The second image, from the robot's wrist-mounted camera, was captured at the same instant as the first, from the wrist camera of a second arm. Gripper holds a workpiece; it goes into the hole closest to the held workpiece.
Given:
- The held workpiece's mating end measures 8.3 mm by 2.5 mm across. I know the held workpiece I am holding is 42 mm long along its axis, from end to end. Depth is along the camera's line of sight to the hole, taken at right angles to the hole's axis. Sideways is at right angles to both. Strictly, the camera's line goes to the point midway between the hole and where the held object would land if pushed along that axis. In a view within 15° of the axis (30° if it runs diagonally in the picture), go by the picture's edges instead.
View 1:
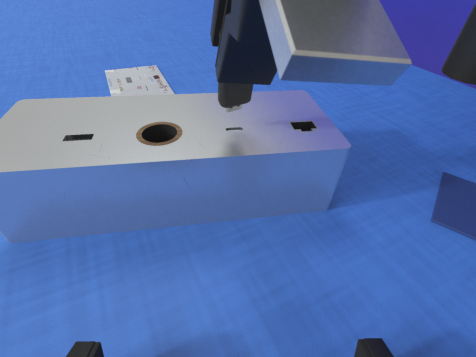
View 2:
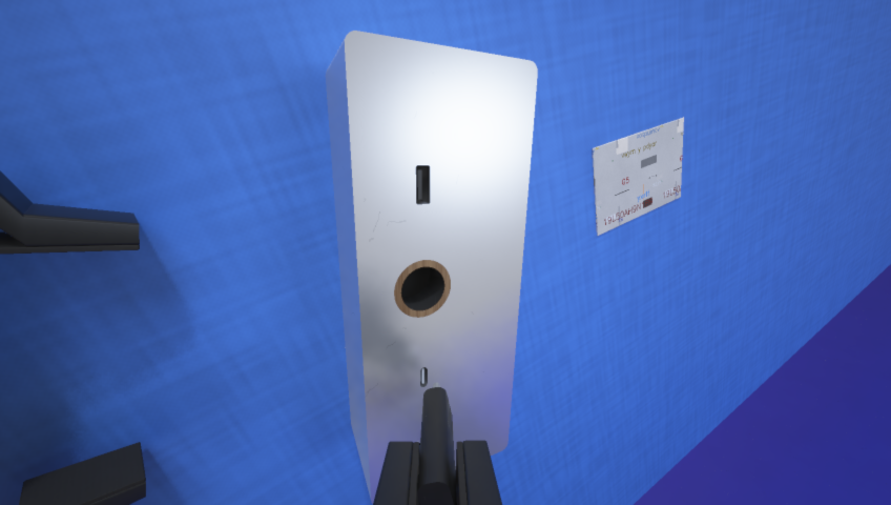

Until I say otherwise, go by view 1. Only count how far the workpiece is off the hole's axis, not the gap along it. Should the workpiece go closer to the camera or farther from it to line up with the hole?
Closer
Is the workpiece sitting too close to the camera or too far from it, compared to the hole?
Too far
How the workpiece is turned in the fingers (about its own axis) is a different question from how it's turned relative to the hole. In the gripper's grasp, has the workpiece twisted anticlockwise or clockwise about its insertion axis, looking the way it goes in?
Anticlockwise
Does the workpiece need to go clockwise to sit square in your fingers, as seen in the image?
Yes
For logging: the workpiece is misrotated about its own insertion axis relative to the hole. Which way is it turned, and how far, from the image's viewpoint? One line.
counterclockwise 12 degrees
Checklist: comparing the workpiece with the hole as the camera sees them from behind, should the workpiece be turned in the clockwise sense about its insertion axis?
Yes
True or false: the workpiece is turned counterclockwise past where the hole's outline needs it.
True
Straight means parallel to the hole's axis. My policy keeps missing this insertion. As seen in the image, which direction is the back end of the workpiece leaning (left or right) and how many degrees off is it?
Right, 2 degrees
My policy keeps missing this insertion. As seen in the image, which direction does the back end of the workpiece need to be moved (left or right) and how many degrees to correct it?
Left, 2 degrees
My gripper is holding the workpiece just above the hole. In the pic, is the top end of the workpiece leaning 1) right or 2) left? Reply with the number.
1
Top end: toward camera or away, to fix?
away
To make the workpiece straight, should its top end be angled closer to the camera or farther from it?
It should be angled farther from the camera.
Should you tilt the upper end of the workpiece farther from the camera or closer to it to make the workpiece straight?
farther
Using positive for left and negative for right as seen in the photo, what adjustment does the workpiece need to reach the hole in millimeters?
-0.7 mm
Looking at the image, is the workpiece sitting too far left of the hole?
Yes
